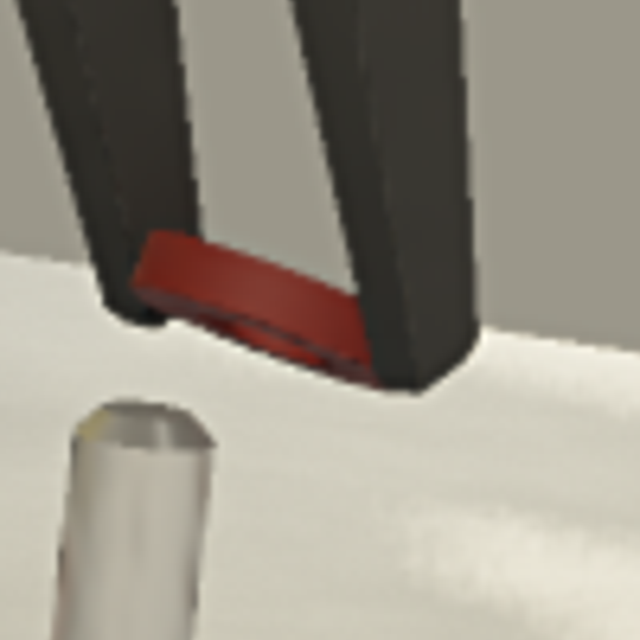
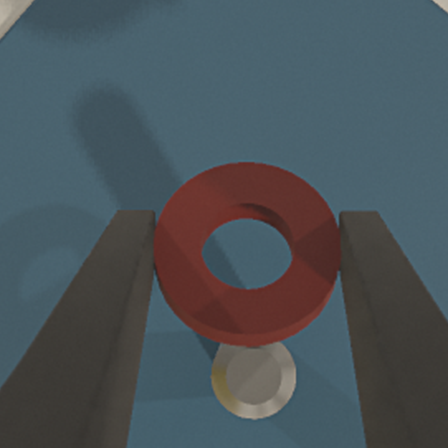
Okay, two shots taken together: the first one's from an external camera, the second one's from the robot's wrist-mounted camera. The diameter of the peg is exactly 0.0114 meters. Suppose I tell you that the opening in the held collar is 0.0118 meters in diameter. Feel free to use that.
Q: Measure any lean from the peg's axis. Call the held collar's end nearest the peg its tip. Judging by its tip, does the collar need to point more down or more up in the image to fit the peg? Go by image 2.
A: up

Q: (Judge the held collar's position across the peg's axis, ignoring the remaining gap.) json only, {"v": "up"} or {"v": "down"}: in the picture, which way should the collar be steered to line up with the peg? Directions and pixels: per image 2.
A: {"v": "down"}

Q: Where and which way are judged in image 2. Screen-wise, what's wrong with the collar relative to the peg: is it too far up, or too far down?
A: It's too far up on the screen.
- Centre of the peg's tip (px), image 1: [147, 410]
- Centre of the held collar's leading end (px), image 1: [266, 341]
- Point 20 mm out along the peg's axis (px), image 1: [176, 160]
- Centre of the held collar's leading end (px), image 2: [246, 260]
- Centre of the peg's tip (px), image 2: [253, 376]
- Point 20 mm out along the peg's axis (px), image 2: [256, 386]
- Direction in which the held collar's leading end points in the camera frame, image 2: [-0.02, 0.44, 0.90]
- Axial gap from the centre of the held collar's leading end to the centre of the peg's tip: 4 mm
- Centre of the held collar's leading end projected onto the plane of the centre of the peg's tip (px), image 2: [246, 261]
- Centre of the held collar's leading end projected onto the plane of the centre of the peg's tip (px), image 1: [260, 394]

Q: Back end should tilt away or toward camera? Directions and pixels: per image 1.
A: toward

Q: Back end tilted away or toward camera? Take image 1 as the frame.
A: away

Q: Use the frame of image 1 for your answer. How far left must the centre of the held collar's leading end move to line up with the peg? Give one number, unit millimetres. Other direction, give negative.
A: 9
